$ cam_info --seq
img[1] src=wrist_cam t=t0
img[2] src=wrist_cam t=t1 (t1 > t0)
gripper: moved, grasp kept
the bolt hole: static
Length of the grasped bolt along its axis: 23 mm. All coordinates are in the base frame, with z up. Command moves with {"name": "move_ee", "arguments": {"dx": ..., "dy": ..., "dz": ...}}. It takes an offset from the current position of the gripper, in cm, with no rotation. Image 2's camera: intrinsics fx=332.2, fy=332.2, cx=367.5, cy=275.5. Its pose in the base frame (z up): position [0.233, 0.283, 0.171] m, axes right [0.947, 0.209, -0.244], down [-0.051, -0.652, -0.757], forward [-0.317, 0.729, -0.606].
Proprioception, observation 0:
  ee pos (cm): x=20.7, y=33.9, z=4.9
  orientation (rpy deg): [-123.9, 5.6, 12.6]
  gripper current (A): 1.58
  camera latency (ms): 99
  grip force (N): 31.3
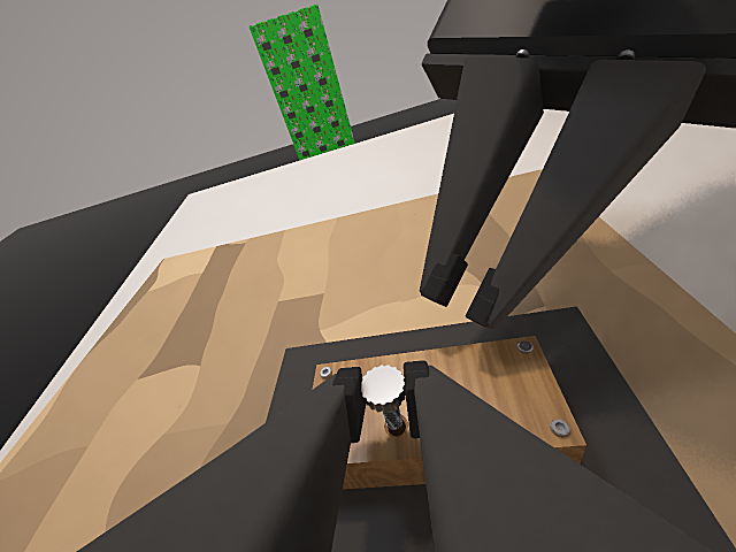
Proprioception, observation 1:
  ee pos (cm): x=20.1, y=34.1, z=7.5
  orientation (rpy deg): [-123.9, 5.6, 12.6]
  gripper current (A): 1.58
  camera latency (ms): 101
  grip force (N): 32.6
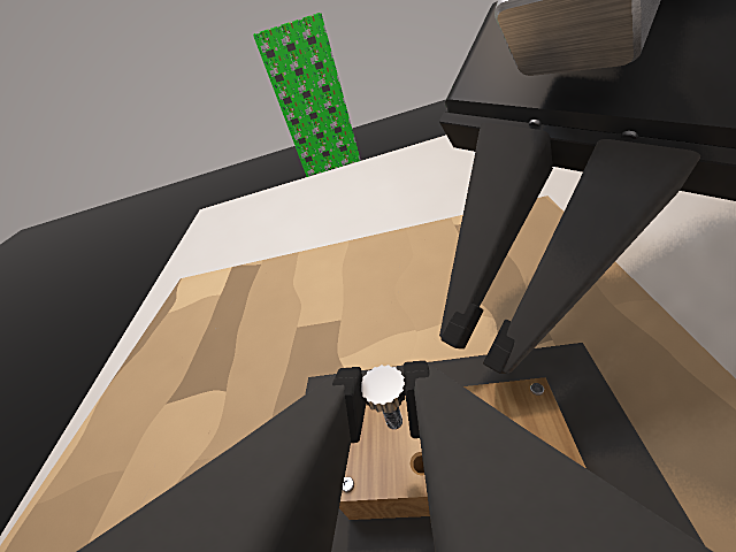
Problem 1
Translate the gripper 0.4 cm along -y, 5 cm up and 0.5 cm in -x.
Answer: {"name": "move_ee", "arguments": {"dx": -0.5, "dy": -0.4, "dz": 5.0}}

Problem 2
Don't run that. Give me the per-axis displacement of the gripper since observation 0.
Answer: x=-0.6, y=0.2, z=2.6

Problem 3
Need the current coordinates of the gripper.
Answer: x=20.1, y=34.1, z=7.5
